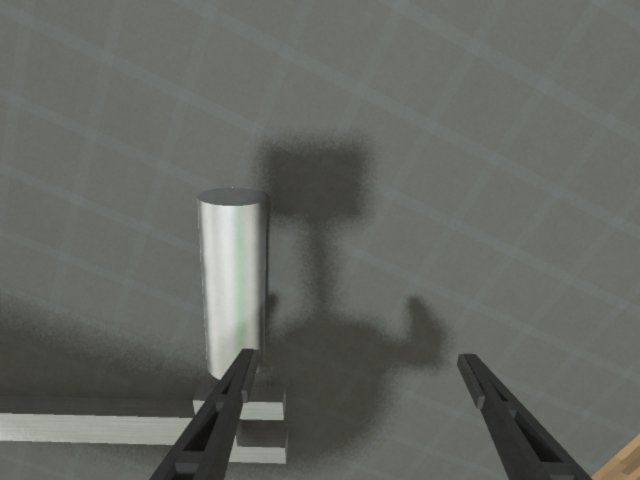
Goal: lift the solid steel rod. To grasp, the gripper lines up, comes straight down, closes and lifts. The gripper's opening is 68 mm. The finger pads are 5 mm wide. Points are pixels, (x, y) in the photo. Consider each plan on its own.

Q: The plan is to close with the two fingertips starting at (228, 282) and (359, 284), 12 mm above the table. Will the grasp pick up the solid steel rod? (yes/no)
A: no

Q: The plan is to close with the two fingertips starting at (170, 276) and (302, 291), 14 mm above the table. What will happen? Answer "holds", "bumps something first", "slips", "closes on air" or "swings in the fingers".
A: holds

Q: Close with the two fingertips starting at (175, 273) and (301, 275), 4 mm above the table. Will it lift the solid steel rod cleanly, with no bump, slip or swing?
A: Yes.

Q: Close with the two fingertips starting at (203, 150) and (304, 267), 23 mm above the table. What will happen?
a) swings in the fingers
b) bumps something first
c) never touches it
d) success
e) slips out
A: e

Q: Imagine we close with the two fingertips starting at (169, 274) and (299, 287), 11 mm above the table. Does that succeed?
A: Yes.

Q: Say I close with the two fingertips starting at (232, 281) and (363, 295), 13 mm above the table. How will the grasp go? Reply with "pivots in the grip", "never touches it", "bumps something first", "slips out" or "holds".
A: bumps something first
